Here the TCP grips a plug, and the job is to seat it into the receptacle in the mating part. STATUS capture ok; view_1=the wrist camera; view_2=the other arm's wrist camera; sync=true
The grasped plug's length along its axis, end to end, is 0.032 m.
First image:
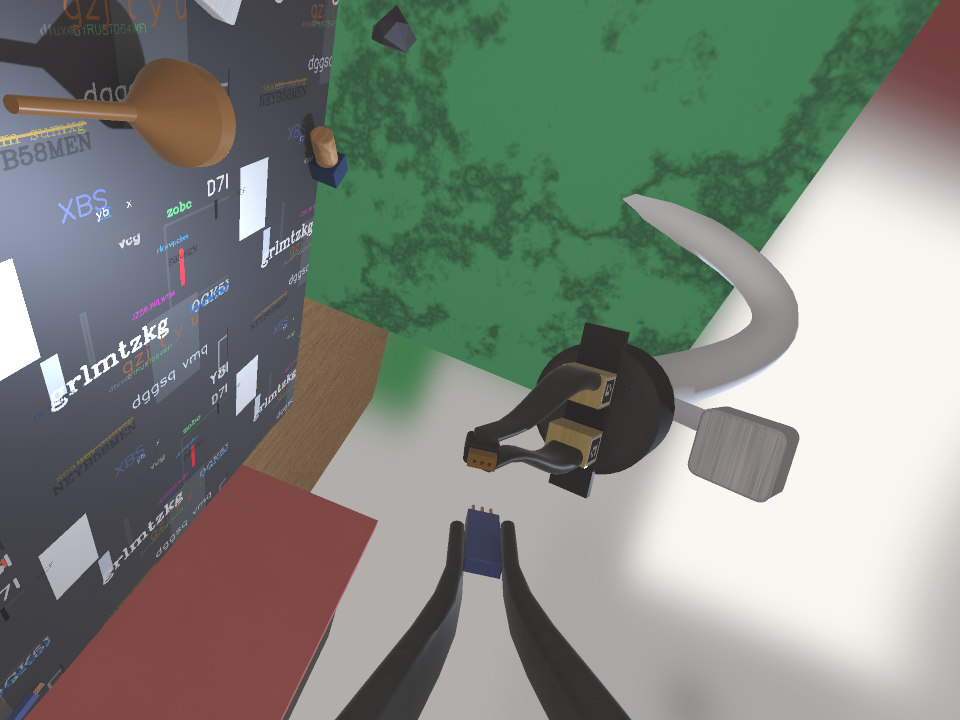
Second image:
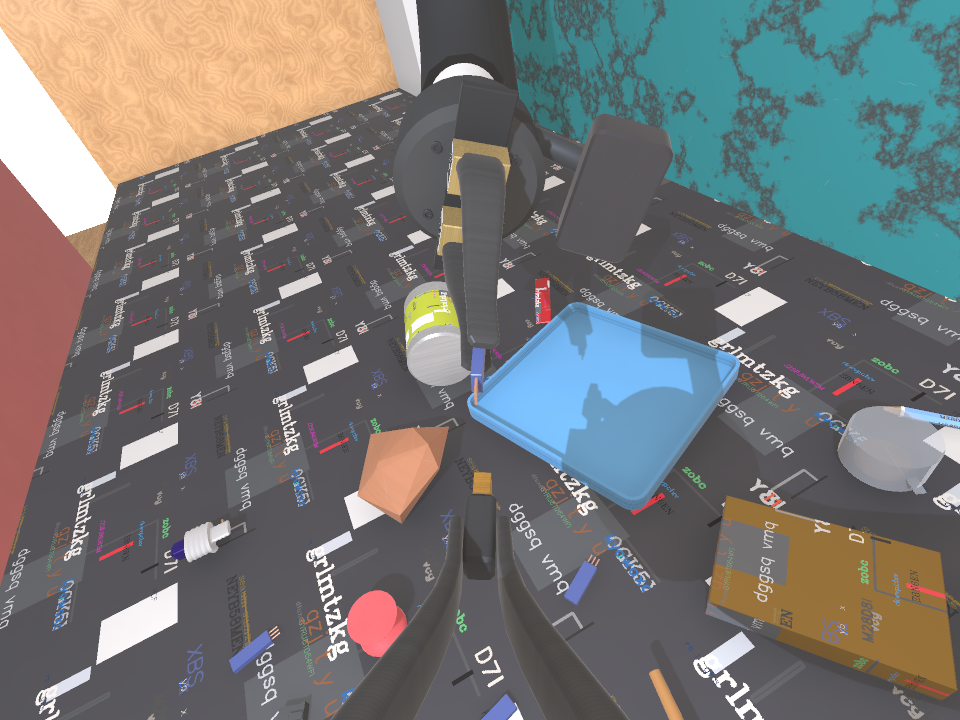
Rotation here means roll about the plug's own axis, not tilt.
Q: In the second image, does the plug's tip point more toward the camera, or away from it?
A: toward

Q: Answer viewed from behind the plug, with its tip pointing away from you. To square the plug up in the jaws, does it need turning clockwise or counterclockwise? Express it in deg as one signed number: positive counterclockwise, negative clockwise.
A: +13
